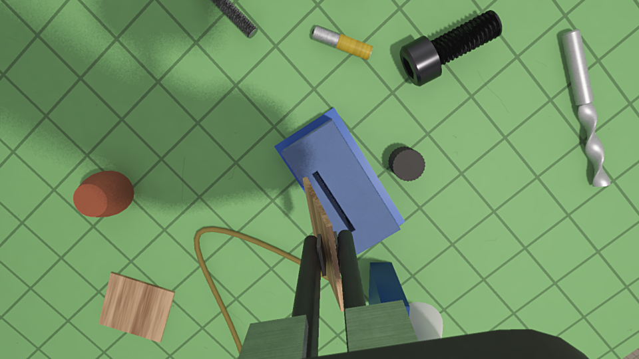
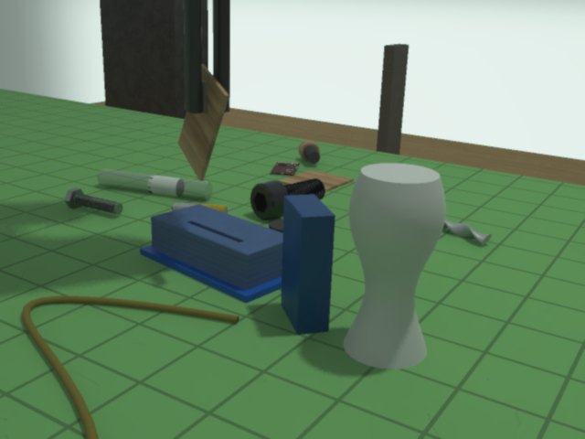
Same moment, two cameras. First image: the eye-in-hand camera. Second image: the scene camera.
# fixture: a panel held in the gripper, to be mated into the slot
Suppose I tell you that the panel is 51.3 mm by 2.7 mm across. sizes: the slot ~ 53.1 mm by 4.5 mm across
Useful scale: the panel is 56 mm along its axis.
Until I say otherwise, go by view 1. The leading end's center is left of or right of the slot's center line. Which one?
left
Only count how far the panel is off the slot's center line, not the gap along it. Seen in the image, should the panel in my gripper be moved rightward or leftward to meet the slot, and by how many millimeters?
Rightward, 14.5 mm
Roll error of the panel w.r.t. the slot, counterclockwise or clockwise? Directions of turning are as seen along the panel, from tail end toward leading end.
clockwise
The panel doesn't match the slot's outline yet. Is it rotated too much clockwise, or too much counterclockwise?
It's rotated too much clockwise.
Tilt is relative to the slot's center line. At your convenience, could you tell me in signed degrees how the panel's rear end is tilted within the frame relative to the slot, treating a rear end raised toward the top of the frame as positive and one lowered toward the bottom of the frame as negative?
-11°
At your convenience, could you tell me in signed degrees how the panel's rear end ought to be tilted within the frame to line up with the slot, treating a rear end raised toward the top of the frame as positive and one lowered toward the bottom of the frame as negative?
+11°
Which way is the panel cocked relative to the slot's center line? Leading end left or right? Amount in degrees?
14 deg left
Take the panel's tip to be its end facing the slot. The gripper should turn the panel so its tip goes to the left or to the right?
So the tip goes to the right.
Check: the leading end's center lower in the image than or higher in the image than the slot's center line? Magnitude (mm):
4.9 mm higher
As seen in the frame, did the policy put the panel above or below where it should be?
Above
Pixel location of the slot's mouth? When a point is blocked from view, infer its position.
(334, 202)
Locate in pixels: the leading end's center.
(311, 214)
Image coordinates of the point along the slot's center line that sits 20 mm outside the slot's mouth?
(334, 210)
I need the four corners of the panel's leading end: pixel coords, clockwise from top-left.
(302, 177), (306, 176), (320, 248), (316, 249)
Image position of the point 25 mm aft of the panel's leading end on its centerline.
(321, 236)
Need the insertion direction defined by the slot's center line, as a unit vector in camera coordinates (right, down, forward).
[0.02, -0.20, 0.98]
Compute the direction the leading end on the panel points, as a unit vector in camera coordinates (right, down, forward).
[-0.23, -0.39, 0.89]
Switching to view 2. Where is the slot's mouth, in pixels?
(214, 230)
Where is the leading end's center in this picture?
(189, 161)
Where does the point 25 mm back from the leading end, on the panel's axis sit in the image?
(200, 126)
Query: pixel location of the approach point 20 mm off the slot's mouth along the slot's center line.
(214, 201)
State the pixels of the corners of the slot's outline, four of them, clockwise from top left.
(185, 221), (190, 220), (244, 240), (239, 242)
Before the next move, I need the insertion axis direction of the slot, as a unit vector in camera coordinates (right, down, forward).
[-0.03, 0.95, 0.32]
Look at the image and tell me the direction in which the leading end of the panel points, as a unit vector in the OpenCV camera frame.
[-0.32, 0.85, 0.42]
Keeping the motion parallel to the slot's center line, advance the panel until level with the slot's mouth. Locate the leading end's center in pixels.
(191, 229)
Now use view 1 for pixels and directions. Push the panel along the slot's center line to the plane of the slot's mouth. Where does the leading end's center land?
(314, 196)
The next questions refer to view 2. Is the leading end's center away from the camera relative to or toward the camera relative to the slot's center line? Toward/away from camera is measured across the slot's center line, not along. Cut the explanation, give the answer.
away
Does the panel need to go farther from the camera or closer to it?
Closer to the camera, by 2.9 mm.
